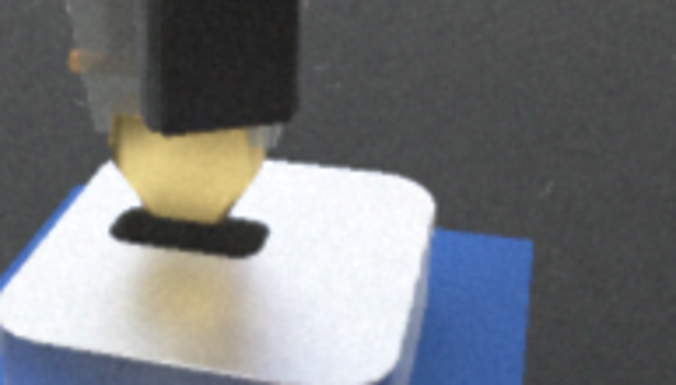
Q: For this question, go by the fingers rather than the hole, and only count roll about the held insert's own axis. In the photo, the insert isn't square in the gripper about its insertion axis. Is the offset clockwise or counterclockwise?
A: Clockwise
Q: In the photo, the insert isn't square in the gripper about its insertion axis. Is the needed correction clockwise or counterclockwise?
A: Counterclockwise
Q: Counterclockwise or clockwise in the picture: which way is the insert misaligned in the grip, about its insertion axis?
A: clockwise
